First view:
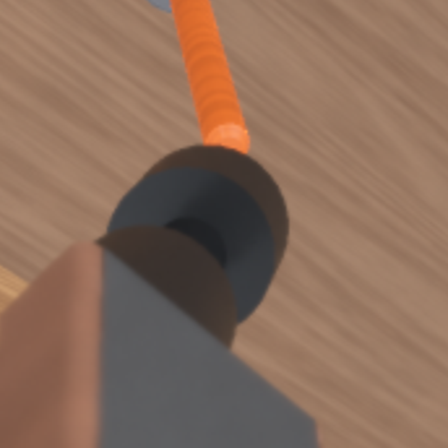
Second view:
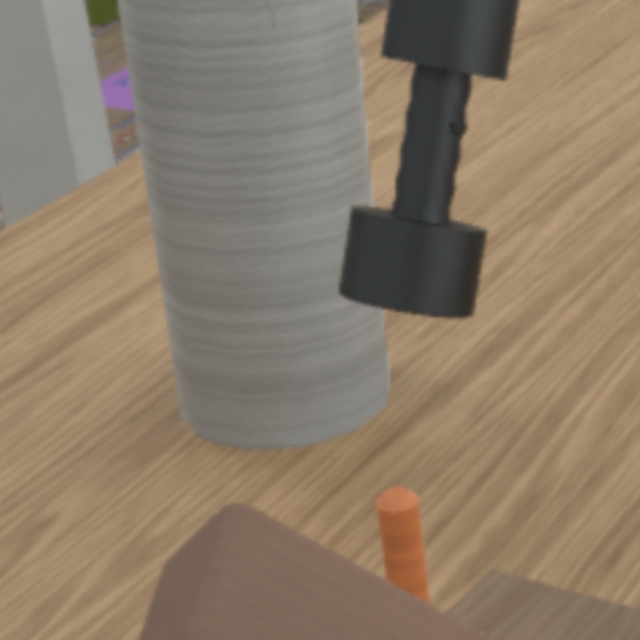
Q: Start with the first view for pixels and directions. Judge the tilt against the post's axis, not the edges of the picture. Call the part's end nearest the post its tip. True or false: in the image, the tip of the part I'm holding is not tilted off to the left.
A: True

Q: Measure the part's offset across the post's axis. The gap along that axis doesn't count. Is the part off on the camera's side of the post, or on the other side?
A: the camera's side

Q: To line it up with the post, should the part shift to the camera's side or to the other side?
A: the other side

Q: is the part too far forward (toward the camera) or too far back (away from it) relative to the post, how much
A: too far forward, 5.1 mm

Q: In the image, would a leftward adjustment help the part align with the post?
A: No

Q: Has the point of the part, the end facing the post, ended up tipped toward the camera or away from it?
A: Away from it

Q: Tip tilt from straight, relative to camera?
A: 20° away from the camera.

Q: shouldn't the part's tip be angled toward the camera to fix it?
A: yes
